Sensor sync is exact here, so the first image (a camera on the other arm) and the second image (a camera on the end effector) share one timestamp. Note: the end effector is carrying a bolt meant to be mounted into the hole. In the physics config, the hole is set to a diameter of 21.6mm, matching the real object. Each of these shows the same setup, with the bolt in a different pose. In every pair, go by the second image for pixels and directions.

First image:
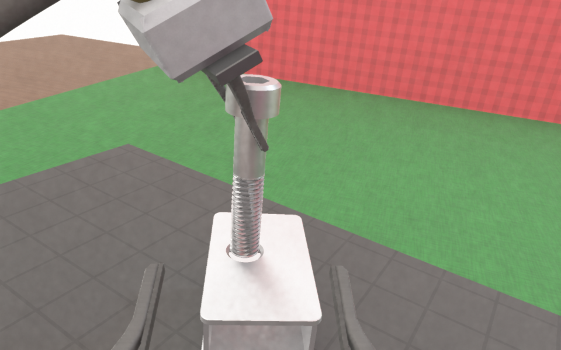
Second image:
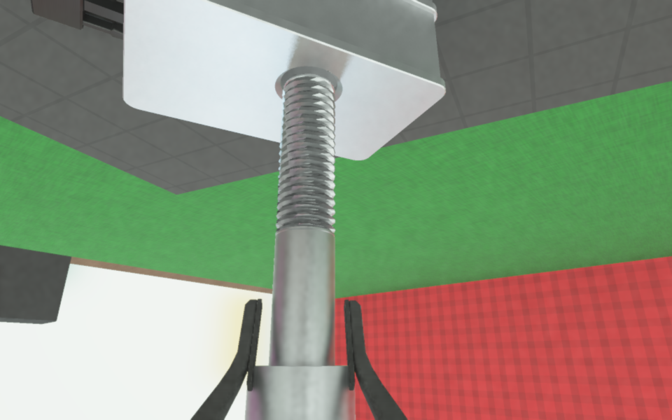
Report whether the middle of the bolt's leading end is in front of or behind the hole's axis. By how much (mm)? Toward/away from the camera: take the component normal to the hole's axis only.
in front, 0.3 mm
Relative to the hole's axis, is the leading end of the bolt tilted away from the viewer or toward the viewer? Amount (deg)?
0 degrees
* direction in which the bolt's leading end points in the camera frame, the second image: [0.00, -0.94, 0.35]

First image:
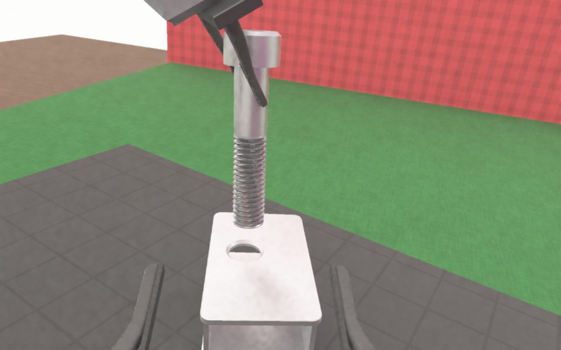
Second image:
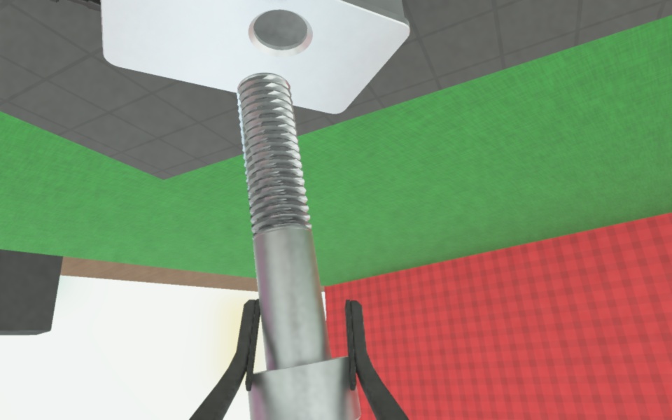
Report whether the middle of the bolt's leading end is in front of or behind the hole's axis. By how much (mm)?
in front, 1.4 mm
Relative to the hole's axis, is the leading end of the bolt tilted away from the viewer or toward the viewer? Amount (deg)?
0 degrees
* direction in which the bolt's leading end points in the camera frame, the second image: [-0.17, -0.93, 0.32]

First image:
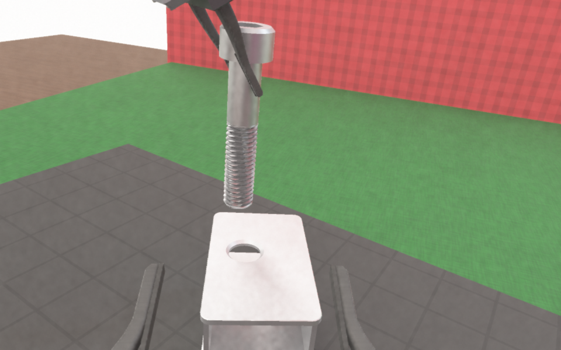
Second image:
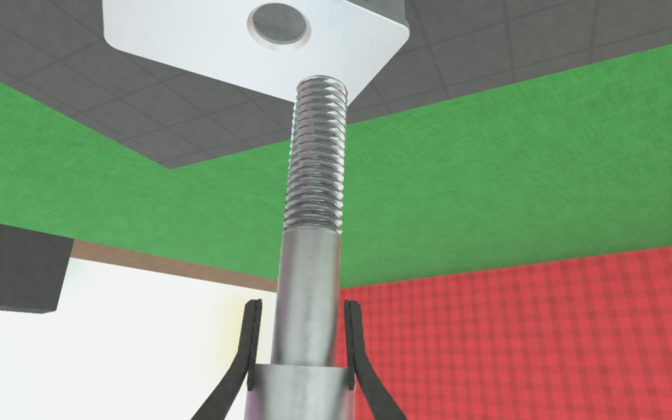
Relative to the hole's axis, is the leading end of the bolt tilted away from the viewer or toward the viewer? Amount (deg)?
0 degrees
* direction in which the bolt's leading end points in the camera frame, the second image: [0.04, -0.93, 0.35]

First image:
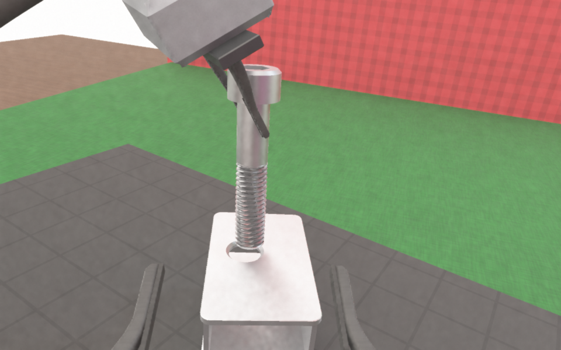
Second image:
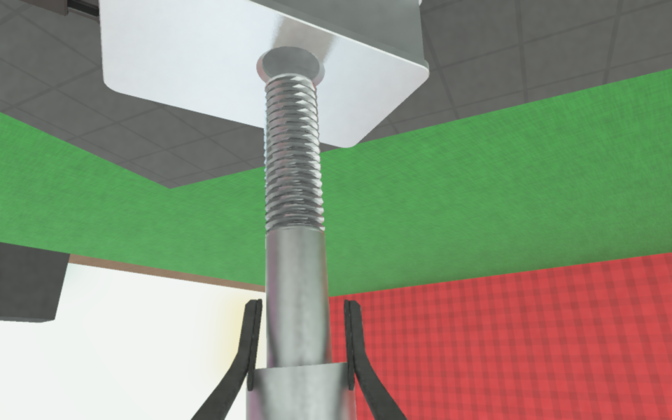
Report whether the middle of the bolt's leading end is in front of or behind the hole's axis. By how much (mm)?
behind, 3.0 mm
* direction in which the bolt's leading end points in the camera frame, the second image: [-0.07, -0.94, 0.34]

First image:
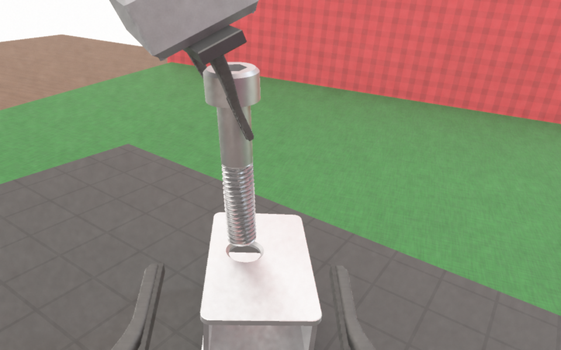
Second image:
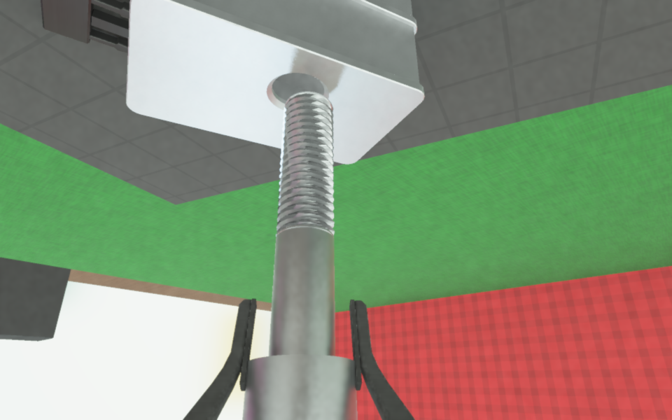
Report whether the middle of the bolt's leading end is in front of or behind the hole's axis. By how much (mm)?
in front, 0.8 mm
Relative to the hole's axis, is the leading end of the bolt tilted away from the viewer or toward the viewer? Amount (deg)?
away, 6 degrees
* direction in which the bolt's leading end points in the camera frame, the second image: [-0.01, -0.88, 0.48]

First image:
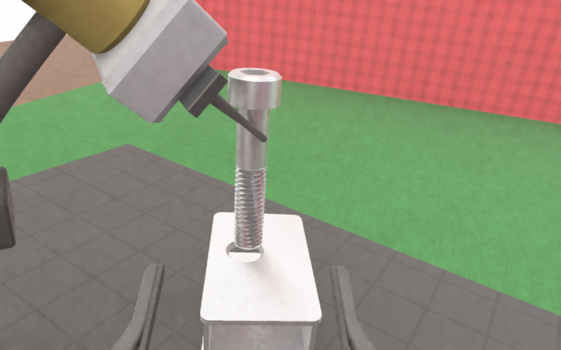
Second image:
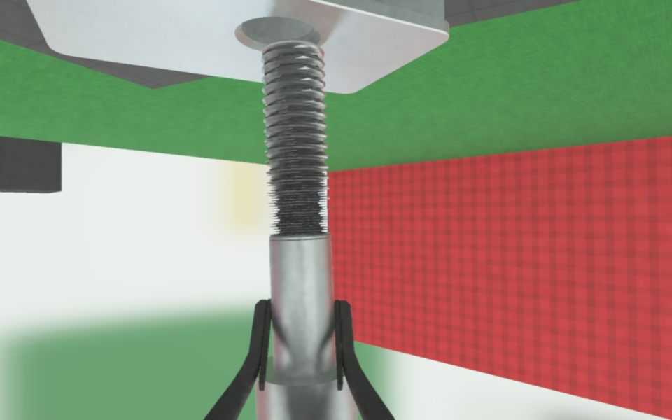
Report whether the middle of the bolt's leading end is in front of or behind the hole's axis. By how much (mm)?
behind, 3.5 mm
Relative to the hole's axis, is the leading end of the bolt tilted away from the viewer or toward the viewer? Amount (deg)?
0 degrees
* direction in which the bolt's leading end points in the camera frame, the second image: [-0.04, -1.00, 0.01]
